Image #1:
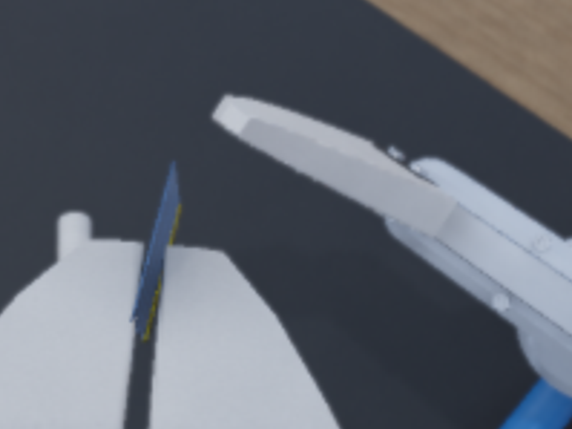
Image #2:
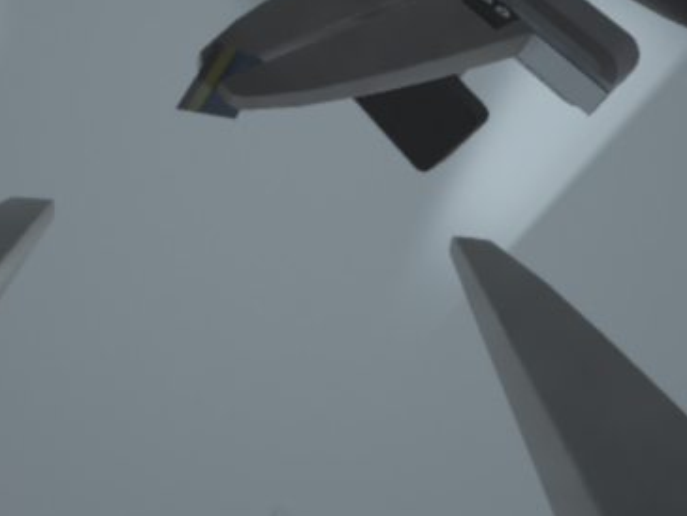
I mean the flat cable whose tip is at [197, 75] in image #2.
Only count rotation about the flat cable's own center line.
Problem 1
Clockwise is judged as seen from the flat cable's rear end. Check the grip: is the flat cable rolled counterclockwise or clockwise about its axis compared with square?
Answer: clockwise

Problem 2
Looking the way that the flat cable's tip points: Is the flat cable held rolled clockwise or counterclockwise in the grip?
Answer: clockwise

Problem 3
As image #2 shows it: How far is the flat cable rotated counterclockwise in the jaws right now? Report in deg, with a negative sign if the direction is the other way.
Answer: 9

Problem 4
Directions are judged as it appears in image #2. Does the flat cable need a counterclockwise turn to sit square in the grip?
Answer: no
